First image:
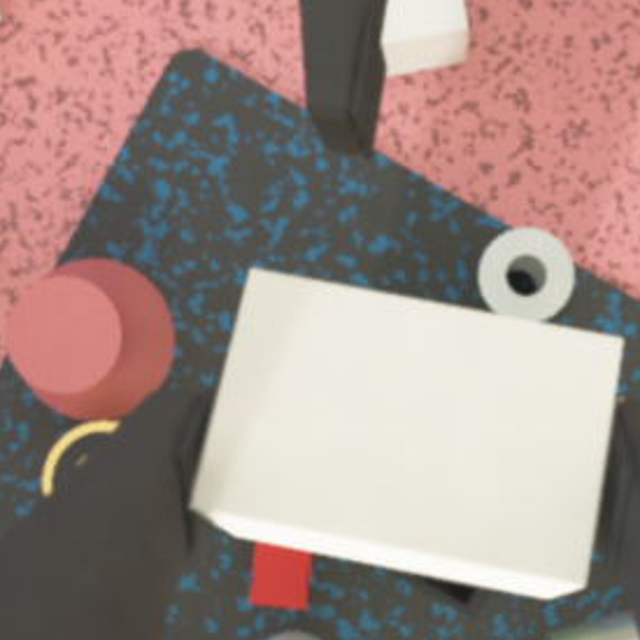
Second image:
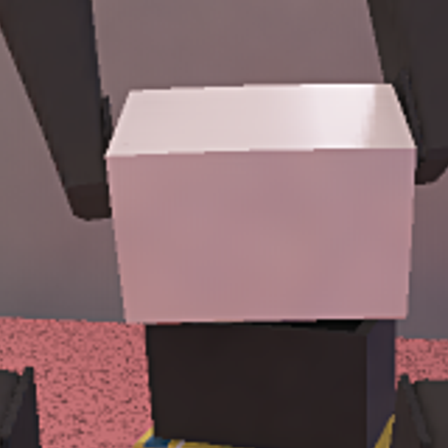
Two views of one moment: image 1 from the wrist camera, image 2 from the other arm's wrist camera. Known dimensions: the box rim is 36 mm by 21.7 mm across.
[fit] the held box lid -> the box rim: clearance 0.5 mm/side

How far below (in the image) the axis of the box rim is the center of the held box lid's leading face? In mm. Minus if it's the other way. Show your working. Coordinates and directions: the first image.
Leading end at (411, 467), box rim at (401, 488)
Gap along the axis ≈ 6.0 mm
Pushed straight on, it lands at (412, 463)
Its miss has a component of 24.5 px up in the image
Scale that way ≈ 7.3 px/mm
Offset = 24.5 / 7.3 = 3.4 mm
Final answer: -3.4
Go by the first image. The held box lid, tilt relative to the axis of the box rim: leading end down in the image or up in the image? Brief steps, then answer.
Leading end at (411, 467)
20 mm back along its center line: (411, 434)
If it were straight, that would be at (404, 481)
The difference has a component of 46.2 px up in the image
At about 9.11 px/mm, that's 46.2 / 9.11 = 5.1 mm
Its back end leans asin(5.1 / 20) = 15° that way, so its leading end points down in the image
Final answer: Down
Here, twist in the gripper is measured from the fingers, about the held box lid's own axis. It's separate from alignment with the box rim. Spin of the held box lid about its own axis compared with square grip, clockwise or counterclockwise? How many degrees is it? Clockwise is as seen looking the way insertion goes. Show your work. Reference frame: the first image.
Across its leading end, its midline runs from (260, 437) to (564, 497)
Square in the fingers, that would run from (256, 464) to (565, 470)
So it's rolled about 10° clockwise
Final answer: Clockwise, 10 deg
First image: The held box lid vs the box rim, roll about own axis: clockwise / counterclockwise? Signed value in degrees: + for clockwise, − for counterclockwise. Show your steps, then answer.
Across its leading end, its midline runs from (260, 437) to (564, 497)
Matched to the box rim, that would run from (278, 392) to (548, 544)
So it's rolled about 18° counterclockwise
Final answer: -18
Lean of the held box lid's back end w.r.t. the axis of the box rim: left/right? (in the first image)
Right
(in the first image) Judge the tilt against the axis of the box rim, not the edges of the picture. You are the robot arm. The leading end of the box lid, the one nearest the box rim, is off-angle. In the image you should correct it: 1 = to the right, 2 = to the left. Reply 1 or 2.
1
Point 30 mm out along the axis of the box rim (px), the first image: (388, 516)
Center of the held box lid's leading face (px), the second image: (265, 276)
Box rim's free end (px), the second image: (273, 305)
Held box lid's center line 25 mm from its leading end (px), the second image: (260, 125)
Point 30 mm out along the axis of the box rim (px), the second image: (265, 119)
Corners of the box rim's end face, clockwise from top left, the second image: (143, 319), (196, 282), (397, 294), (367, 335)
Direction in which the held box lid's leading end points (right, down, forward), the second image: [0.05, 0.80, 0.60]
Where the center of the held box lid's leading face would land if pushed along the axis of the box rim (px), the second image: (267, 312)
